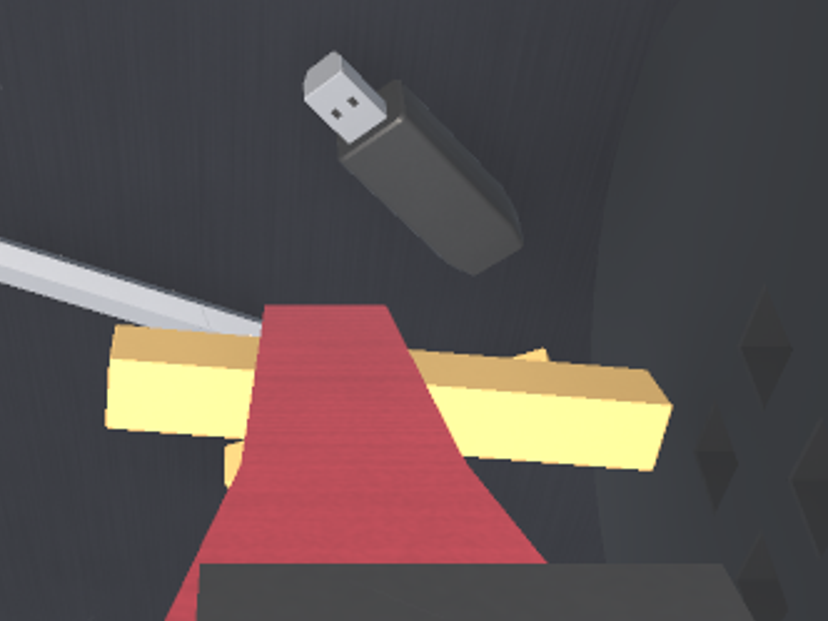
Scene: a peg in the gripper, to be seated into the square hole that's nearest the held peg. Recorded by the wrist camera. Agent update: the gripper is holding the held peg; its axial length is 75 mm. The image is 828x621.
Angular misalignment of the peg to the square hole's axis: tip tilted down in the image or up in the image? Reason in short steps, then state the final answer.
Tip at (651, 419)
50 mm back along its center line: (295, 390)
If it were straight, that would be at (292, 419)
The difference has a component of 28.3 px up in the image
At about 7.28 px/mm, that's 28.3 / 7.28 = 3.9 mm
Its rear end leans asin(3.9 / 50) = 4° that way, so its tip points down in the image
So: down
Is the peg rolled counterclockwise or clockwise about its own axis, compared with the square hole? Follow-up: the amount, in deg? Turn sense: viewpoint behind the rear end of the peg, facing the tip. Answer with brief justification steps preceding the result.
Across its tip, its midline runs from (641, 451) to (660, 387)
Matched to the square hole, that would run from (638, 442) to (664, 395)
So it's rolled about 20° counterclockwise
So: counterclockwise, 20°
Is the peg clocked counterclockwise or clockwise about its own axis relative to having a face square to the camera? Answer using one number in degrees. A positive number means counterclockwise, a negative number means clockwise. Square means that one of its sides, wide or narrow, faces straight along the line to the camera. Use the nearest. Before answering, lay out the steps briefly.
Across its tip, its midline runs from (641, 451) to (660, 387)
Square to the camera, that would run from (648, 456) to (654, 383)
So it's rolled about 28° clockwise
So: -28
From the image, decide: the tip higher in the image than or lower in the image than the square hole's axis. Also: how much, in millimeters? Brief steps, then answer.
Tip at (651, 419), square hole at (714, 457)
Gap along the axis ≈ 7.5 mm
Pushed straight in, it lands at (705, 419)
Its miss has a component of 37.4 px up in the image
Scale that way ≈ 7.27 px/mm
Offset = 37.4 / 7.27 = 5.1 mm
So: higher, 5.1 mm
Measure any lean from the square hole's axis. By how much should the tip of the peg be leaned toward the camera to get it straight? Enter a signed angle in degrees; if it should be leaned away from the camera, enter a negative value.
5°
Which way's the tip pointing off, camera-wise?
Away from the camera.
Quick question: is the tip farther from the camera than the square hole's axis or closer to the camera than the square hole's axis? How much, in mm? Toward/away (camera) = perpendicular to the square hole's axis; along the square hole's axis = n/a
farther, 3.0 mm
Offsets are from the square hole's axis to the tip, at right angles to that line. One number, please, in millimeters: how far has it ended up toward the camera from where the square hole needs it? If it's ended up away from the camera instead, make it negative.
-3.0 mm
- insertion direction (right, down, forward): [1.00, 0.00, 0.00]
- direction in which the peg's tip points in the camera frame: [0.99, 0.08, 0.08]
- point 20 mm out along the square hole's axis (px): (567, 457)
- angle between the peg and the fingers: 88°
